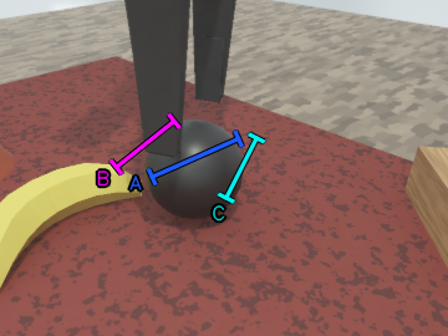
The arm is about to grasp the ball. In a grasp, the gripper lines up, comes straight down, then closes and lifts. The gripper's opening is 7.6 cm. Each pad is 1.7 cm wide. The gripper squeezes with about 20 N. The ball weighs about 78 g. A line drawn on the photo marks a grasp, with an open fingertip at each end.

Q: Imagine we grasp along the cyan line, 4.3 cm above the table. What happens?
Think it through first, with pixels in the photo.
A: Open fingertips: [226, 197] and [256, 138]
Way in: clear.
The fingers overlap it by 1.0 cm from their tips.
They only catch its edge, so the first finger pushes it aside.
Answer: A finger catches its edge, and pushes it aside.
